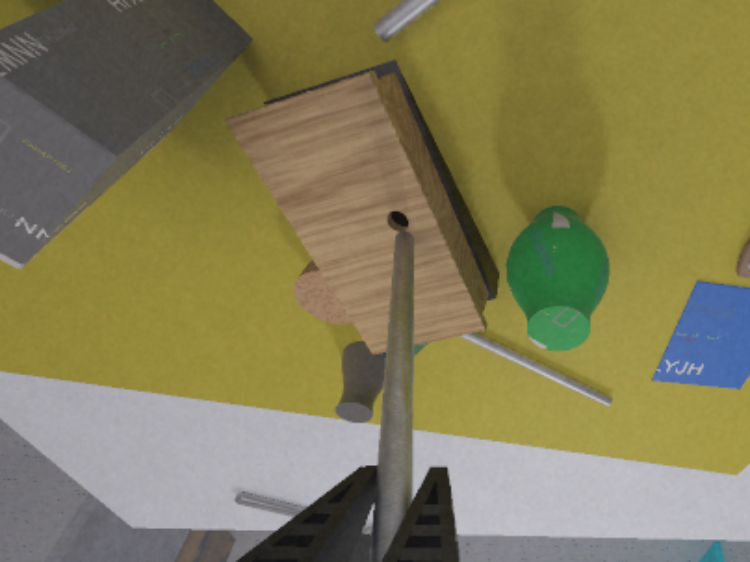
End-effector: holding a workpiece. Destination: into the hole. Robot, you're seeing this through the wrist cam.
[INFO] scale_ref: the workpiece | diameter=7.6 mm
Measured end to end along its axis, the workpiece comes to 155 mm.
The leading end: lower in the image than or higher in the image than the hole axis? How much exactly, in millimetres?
lower, 6.7 mm

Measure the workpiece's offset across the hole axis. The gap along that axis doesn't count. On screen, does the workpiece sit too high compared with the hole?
No

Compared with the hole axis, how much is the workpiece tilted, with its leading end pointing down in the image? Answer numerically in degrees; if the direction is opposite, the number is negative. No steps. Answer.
1

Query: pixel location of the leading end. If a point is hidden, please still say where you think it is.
[404, 239]

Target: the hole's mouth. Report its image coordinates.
[397, 221]

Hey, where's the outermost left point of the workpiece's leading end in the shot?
[395, 240]

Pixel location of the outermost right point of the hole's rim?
[408, 221]

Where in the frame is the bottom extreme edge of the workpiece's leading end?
[406, 248]

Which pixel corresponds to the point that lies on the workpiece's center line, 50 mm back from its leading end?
[402, 298]

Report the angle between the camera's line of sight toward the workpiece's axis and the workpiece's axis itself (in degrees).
23°

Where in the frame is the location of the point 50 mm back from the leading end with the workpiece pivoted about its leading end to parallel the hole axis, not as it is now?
[362, 301]

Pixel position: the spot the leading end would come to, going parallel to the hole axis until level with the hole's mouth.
[406, 236]

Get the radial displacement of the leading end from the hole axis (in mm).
7.1 mm
